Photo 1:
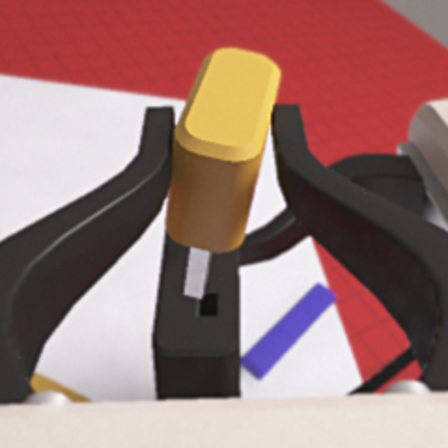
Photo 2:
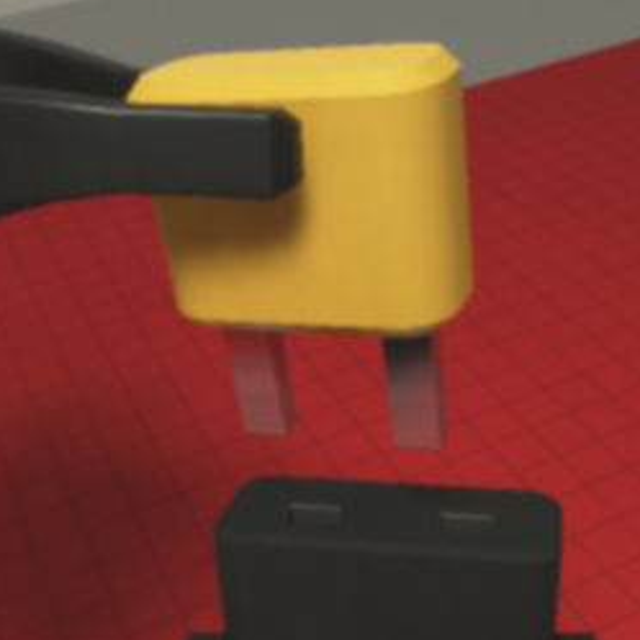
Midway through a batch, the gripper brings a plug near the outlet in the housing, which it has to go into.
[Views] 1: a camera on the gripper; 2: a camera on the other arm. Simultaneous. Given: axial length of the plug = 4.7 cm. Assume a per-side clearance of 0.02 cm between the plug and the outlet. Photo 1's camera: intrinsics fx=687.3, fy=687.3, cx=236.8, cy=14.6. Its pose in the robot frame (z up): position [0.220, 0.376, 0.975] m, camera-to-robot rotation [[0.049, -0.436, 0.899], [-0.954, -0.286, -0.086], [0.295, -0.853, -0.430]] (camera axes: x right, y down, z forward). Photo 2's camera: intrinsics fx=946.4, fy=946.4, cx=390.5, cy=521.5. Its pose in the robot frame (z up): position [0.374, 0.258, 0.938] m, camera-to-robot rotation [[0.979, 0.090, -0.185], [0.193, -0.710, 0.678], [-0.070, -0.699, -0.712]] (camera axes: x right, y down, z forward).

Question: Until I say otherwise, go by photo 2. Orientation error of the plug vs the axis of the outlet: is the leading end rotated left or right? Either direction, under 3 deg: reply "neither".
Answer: right
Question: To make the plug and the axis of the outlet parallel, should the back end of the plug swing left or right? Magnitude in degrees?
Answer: right, 6 deg
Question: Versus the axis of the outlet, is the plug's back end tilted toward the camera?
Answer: yes
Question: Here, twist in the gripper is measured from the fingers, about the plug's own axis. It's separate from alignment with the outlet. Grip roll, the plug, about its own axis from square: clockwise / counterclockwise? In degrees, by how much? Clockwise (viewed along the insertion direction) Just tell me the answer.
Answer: clockwise, 13 deg
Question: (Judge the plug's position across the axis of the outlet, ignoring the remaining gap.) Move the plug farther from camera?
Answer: No
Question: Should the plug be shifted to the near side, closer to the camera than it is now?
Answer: Yes
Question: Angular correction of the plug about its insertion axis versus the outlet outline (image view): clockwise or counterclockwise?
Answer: counterclockwise
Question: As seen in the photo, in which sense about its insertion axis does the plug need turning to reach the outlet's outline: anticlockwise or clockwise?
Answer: anticlockwise
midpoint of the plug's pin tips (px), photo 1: [207, 249]
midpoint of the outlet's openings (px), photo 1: [209, 268]
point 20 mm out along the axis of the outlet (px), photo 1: [207, 207]
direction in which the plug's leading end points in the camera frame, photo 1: [-0.13, 0.86, 0.50]
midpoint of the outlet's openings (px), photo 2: [387, 518]
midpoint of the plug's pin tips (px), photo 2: [345, 436]
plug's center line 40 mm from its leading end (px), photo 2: [297, 127]
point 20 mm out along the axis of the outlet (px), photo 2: [386, 384]
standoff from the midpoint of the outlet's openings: 12.2 mm
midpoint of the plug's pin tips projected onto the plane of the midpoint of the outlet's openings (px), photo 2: [347, 515]
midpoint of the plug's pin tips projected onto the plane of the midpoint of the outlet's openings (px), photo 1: [208, 286]
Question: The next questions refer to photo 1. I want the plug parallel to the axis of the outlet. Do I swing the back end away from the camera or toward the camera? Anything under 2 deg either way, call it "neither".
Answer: away
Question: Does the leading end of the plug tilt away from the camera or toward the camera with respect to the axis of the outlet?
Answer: away
